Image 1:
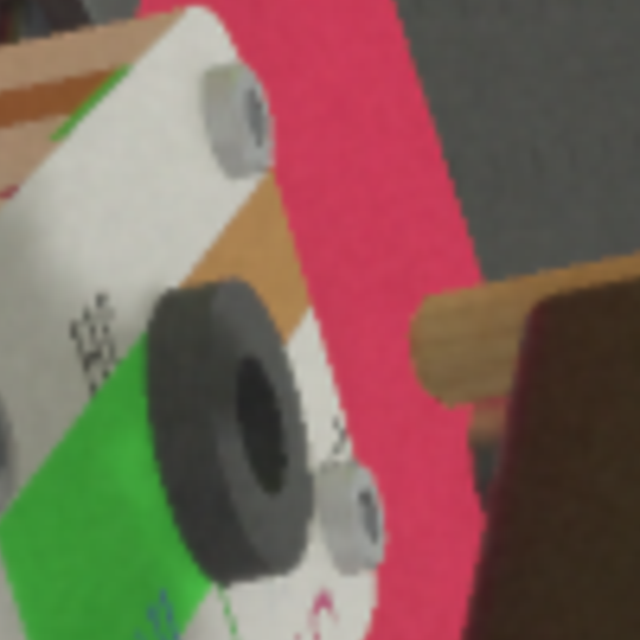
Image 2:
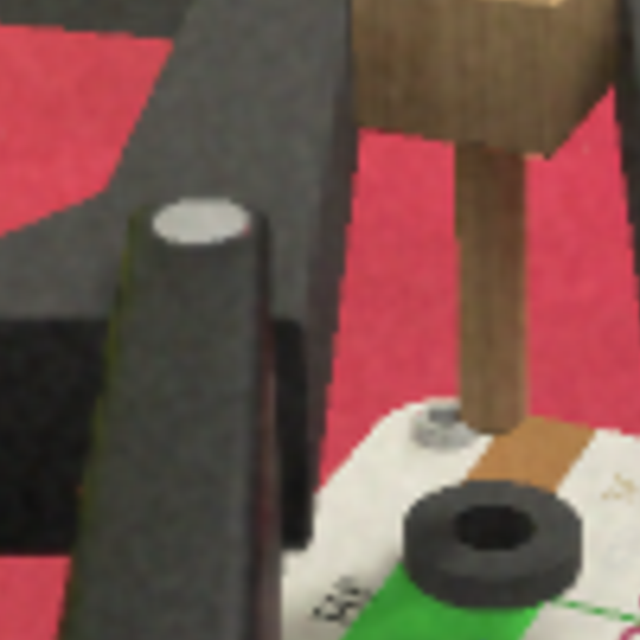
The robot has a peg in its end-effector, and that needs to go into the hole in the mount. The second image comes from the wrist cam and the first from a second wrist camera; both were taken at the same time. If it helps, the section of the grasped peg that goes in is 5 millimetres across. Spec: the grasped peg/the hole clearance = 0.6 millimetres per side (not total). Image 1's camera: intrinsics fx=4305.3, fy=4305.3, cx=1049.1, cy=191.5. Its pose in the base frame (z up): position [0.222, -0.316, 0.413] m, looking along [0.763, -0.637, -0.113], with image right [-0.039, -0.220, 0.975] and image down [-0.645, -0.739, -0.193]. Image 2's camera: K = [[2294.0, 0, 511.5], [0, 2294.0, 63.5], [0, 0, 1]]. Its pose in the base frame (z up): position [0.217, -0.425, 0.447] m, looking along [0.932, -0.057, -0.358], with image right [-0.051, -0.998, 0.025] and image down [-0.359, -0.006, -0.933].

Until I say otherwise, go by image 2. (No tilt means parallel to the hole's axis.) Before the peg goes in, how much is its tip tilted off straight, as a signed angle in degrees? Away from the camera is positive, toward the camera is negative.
+1.8°
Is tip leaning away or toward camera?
away
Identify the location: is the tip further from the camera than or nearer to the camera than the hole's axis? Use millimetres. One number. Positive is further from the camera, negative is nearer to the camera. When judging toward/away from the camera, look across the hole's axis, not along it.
+2
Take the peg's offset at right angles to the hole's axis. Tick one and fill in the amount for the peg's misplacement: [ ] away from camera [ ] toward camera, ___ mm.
Away from camera, 2 mm
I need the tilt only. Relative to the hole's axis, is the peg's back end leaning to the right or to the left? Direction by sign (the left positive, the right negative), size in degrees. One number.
+1.5
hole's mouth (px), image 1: (261, 425)
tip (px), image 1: (421, 355)
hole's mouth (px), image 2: (493, 527)
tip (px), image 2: (492, 424)
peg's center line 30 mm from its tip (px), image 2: (491, 34)
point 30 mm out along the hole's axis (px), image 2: (503, 139)
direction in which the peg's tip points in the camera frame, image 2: [0.00, 0.92, 0.39]
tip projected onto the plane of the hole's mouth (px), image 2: (490, 509)
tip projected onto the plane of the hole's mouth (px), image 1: (266, 386)
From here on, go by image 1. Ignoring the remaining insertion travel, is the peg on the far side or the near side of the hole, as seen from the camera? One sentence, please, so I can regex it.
It is on the far side.
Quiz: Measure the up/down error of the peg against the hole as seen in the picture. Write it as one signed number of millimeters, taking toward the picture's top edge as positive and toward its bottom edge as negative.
+2 mm
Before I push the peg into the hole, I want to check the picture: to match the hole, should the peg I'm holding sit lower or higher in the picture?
lower
